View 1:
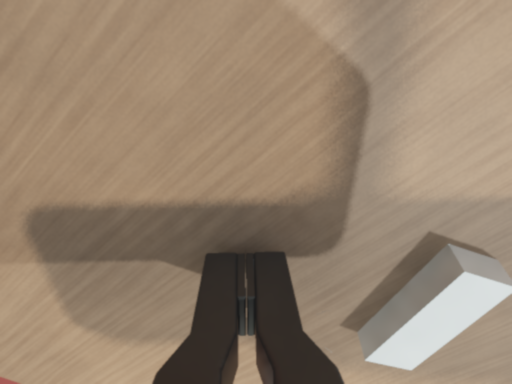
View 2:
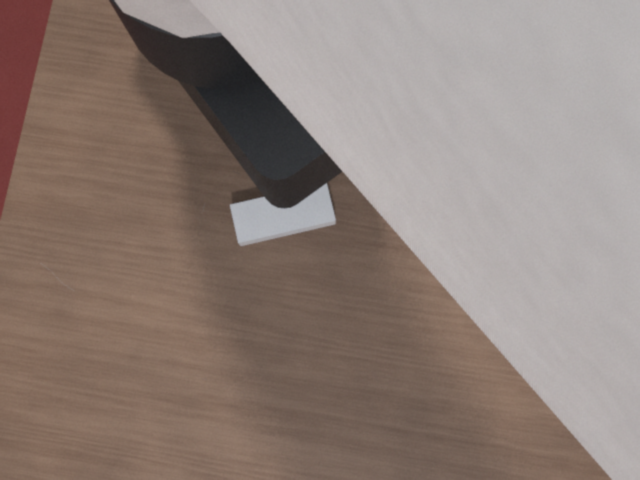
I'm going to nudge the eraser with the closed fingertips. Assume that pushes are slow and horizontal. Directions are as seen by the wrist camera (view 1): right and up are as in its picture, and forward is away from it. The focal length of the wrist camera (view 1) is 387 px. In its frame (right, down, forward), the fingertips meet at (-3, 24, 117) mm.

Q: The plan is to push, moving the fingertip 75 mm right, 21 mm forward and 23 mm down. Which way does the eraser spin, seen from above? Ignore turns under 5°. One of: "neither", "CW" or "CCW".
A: CCW

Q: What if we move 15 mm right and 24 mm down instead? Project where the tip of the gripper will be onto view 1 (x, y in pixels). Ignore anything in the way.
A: (294, 353)
